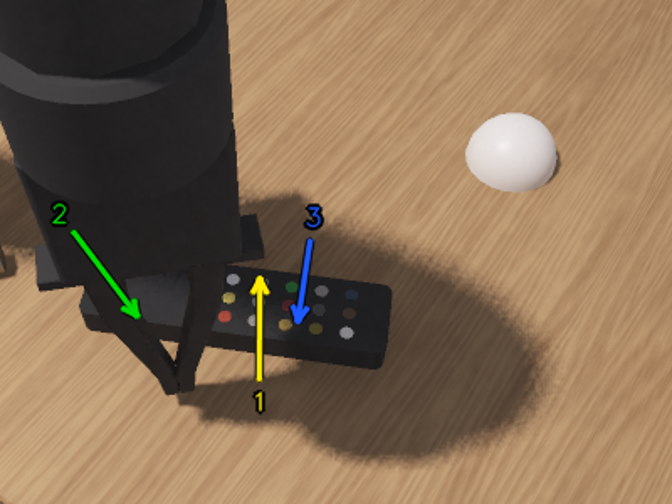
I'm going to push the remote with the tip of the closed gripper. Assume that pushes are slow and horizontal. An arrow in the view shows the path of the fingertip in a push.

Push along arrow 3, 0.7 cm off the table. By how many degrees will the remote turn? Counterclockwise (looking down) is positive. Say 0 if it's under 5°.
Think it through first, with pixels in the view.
The push goes from (310, 240) to (298, 320).
In the view, it goes mostly down.
The center of mass is at (237, 307).
The push's line passes right of the center of mass.
Pushing down, right of the center of mass, turns it clockwise.
Answer: -19
